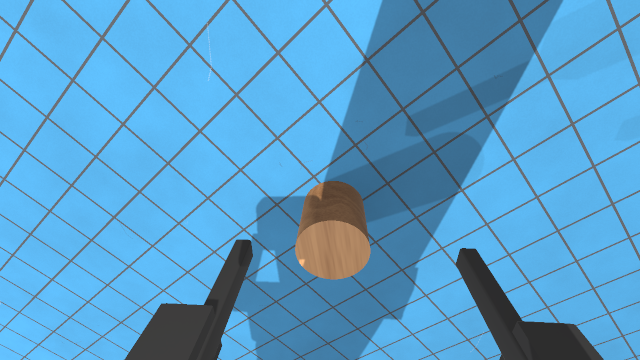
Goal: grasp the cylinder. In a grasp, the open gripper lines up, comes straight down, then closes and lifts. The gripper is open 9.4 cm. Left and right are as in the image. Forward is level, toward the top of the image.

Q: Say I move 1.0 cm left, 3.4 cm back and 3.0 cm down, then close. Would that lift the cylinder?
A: No.

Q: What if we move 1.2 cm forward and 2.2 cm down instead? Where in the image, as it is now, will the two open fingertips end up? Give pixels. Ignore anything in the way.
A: [261, 202] and [446, 208]

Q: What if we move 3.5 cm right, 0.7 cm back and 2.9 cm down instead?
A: [328, 225] and [500, 232]

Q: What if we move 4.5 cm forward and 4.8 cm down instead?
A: [266, 124] and [442, 128]

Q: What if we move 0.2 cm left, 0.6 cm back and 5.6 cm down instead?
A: [272, 199] and [418, 203]

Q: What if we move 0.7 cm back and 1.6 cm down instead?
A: [261, 238] and [443, 245]

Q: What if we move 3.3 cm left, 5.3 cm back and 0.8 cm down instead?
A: [210, 307] and [372, 316]
